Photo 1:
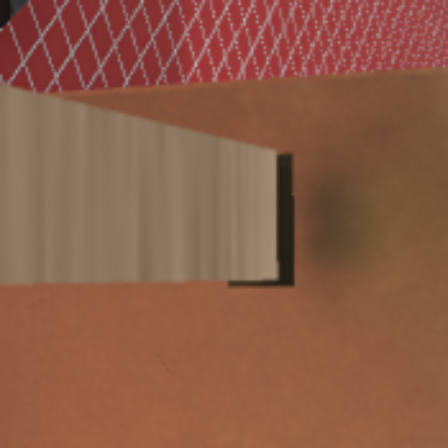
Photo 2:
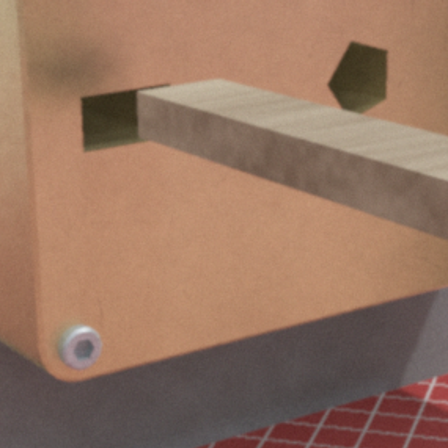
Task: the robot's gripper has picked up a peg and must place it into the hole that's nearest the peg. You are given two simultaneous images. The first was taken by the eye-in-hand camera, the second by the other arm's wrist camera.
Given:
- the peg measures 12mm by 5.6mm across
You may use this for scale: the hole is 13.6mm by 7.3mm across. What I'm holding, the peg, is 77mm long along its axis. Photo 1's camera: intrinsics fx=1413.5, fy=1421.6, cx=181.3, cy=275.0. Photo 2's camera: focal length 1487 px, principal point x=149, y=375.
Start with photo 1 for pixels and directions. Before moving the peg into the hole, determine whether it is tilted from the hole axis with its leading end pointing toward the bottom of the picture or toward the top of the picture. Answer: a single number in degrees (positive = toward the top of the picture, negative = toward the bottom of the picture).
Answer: 0
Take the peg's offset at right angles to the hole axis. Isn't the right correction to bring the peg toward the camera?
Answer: No
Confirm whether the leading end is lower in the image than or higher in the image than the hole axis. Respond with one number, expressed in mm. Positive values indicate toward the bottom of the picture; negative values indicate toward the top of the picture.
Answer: 0
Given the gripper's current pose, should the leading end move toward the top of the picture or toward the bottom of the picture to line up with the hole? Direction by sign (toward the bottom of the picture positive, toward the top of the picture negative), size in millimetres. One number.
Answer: 0
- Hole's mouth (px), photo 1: x=260, y=221
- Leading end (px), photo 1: x=248, y=216
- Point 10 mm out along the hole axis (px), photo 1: x=225, y=217
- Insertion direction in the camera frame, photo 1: [0.39, 0.00, 0.92]
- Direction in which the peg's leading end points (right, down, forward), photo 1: [0.38, 0.00, 0.92]
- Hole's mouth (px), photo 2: x=127, y=117
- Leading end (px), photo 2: x=179, y=107
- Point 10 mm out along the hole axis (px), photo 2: x=167, y=131
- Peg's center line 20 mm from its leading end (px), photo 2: x=274, y=135
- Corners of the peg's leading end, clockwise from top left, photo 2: x=136, y=91, x=218, y=78, x=219, y=123, x=138, y=137
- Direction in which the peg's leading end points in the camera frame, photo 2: [-0.52, -0.30, 0.80]
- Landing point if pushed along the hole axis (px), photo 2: x=126, y=91
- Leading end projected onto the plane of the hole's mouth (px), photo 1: x=292, y=220
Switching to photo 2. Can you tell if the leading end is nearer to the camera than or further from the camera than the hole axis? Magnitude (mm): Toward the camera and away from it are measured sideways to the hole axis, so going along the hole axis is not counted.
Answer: Nearer, 1 mm
